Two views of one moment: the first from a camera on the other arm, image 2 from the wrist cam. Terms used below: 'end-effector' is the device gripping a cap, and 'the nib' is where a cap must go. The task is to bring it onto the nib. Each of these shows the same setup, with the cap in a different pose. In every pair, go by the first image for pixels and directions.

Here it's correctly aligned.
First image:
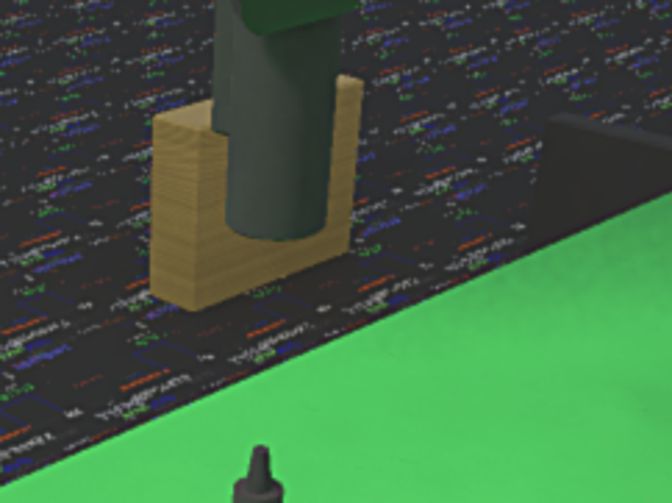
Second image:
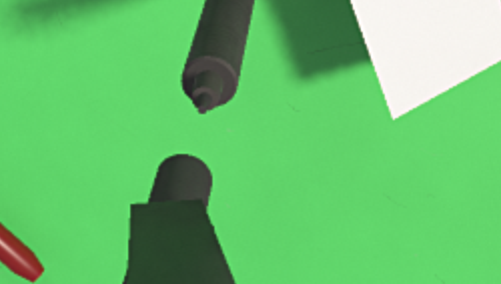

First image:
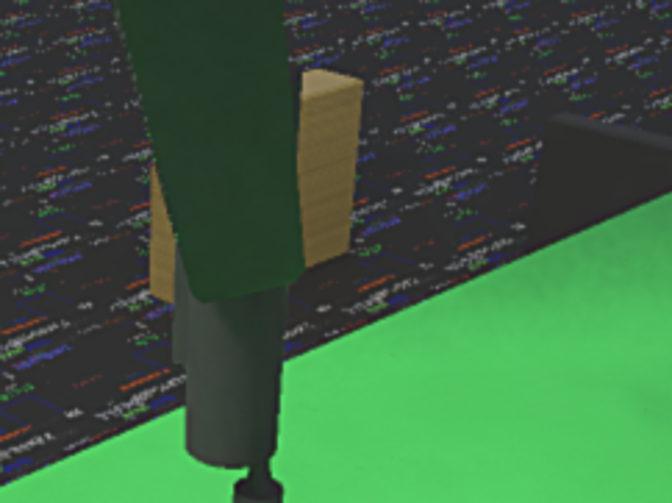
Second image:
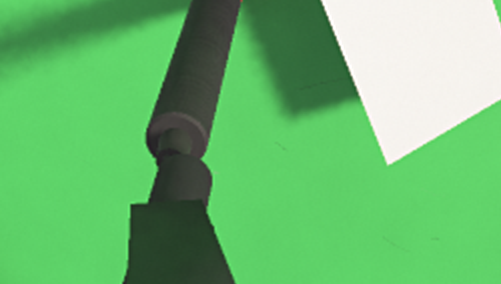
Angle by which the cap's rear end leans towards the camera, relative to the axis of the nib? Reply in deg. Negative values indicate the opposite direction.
0
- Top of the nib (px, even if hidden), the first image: (261, 448)
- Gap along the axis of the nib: 0.2 mm

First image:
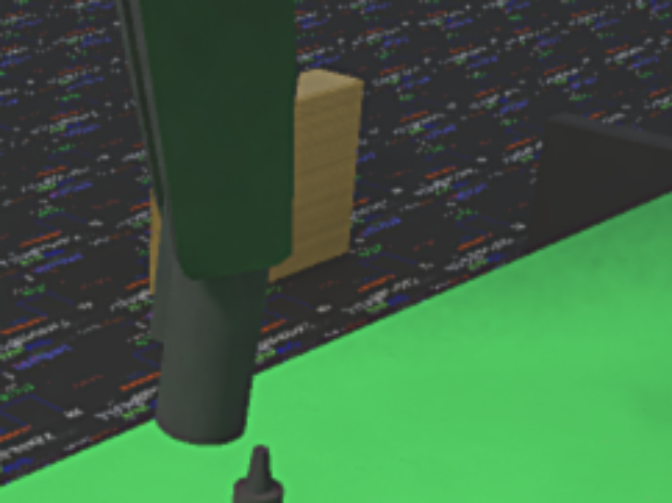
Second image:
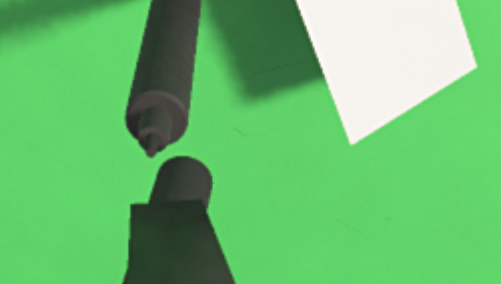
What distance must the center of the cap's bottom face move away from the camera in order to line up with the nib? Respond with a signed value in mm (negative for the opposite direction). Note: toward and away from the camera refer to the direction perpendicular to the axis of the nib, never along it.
-3.8
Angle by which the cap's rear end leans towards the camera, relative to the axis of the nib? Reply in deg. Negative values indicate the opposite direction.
0
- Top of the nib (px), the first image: (261, 448)
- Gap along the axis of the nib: 0.5 mm
